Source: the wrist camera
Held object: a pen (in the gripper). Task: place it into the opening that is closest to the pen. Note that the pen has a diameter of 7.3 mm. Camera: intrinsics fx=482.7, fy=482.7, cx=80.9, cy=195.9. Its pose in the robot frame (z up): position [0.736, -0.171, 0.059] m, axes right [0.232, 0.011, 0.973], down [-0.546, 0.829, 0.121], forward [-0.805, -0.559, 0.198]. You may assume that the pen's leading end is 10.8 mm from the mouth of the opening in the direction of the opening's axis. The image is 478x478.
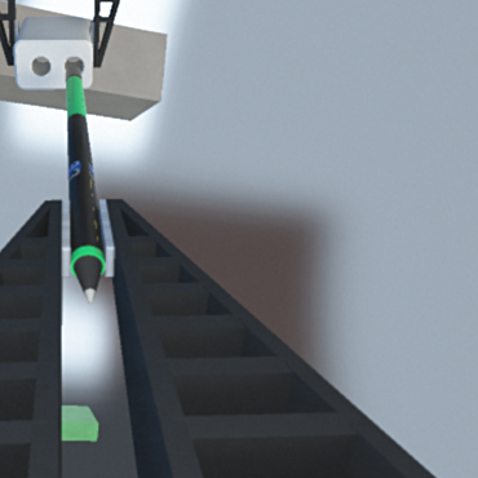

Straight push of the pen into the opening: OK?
Yes. It's lined up and straight, so push it straight in.

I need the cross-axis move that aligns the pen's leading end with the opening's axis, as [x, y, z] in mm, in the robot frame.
[0.1, 0.0, 0.6]

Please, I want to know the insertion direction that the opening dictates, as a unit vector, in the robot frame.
[-0.42, -0.90, 0.08]
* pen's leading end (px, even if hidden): (73, 73)
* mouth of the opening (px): (74, 66)
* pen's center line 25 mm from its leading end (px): (74, 91)
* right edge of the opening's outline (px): (83, 66)
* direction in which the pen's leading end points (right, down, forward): [-0.04, -0.51, 0.86]
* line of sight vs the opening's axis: 16°
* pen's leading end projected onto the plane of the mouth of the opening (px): (72, 66)
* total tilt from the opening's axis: 0°
